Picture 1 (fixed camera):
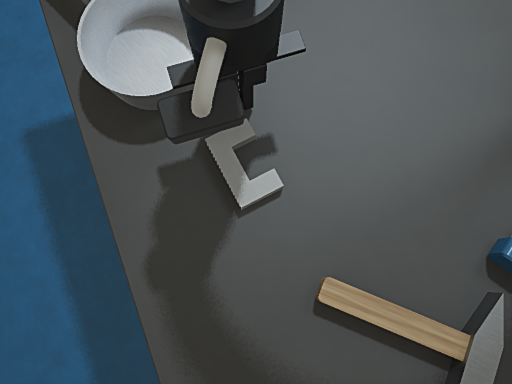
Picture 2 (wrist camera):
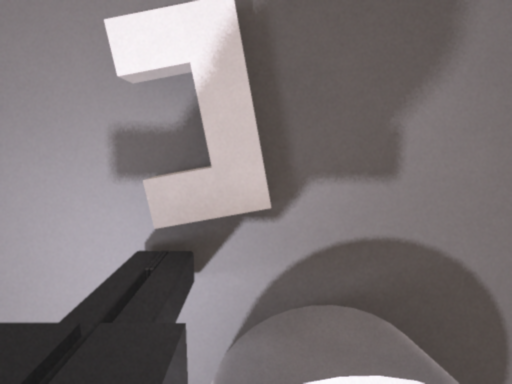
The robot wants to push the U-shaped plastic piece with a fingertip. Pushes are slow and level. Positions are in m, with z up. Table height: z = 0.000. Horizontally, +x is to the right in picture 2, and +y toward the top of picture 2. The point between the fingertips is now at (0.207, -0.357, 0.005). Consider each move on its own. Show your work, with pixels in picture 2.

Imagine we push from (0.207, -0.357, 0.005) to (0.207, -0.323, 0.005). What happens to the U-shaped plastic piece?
Center of mass: (205, 117)
Path: (165, 266) to (162, 194)
Looking along the push, its line passes 0.020 m left of the center of mass.
Pushing on the left turns it clockwise.
Answer: It slides, and turns clockwise by about 10° (seen from above).

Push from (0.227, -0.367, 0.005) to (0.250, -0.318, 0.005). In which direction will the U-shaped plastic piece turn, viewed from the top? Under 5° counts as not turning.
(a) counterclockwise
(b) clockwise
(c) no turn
Center of mass: (205, 117)
Path: (208, 286) to (258, 184)
Looking along the push, its line passes 0.033 m right of the center of mass.
Pushing on the right turns it counterclockwise.
Answer: a
